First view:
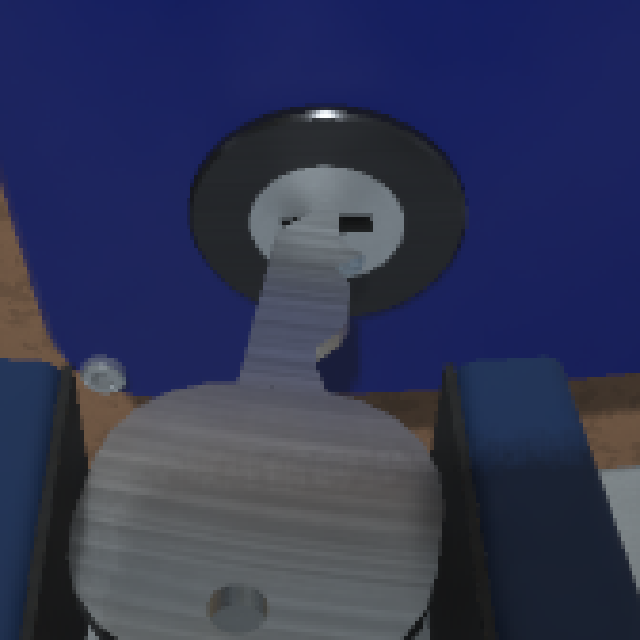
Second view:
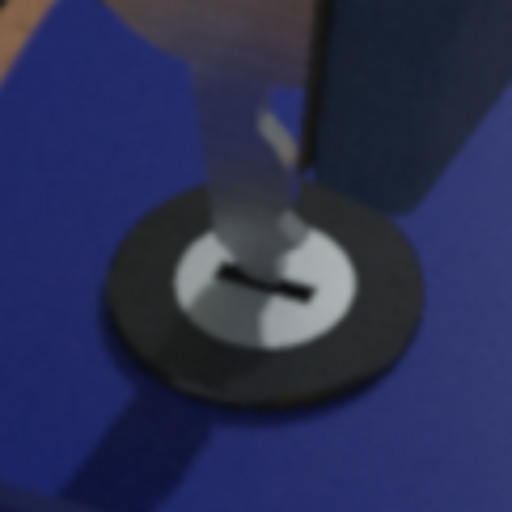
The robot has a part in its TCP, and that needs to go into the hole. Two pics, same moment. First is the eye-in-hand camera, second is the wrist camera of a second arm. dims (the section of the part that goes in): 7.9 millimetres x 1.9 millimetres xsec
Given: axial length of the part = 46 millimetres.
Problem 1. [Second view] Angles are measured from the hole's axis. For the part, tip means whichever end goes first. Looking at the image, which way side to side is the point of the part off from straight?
Right
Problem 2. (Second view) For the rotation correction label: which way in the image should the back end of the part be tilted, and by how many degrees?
Right, 6°
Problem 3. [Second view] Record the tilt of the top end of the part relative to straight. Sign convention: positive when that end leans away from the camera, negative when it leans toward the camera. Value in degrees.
2°
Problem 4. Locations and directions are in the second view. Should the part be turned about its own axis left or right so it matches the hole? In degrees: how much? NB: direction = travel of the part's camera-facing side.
right, 7 degrees
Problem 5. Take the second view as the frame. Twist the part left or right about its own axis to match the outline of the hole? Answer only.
right
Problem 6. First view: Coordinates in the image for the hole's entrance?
[326, 225]
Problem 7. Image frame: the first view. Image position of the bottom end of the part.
[325, 220]
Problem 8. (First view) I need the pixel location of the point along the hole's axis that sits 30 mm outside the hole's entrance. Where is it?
[312, 494]
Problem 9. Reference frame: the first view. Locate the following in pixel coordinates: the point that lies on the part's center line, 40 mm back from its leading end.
[241, 605]
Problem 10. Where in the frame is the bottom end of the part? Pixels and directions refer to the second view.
[268, 273]
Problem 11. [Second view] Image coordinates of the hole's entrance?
[265, 282]
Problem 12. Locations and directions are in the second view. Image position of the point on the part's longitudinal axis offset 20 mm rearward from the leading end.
[242, 74]
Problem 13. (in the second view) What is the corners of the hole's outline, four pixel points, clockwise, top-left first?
[221, 259], [318, 287], [308, 306], [211, 278]
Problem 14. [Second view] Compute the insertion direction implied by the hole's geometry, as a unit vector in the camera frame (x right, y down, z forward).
[0.00, 0.60, 0.80]
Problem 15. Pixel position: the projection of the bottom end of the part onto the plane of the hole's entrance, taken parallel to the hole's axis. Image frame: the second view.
[268, 276]
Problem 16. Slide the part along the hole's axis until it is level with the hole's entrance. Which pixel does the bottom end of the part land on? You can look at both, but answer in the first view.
[326, 218]
